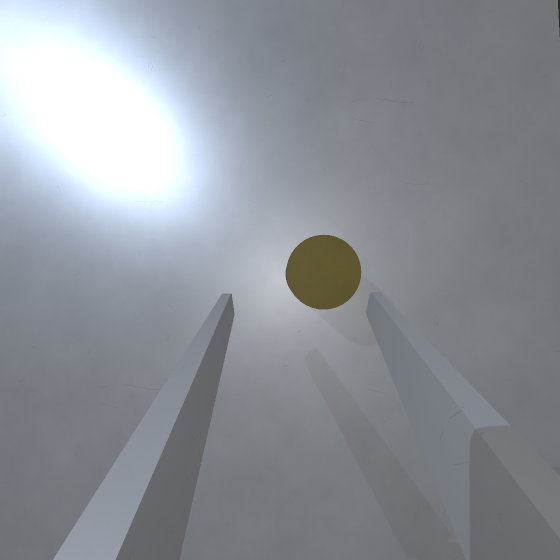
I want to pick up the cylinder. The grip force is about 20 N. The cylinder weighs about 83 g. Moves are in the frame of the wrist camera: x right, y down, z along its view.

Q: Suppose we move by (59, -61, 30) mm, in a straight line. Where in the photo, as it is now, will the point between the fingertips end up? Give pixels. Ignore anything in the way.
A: (379, 213)

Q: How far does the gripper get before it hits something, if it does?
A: About 49 mm

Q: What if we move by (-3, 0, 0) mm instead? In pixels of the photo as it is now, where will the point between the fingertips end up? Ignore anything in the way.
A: (295, 302)

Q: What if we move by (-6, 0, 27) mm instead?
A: (288, 299)

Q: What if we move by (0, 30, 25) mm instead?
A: (297, 342)
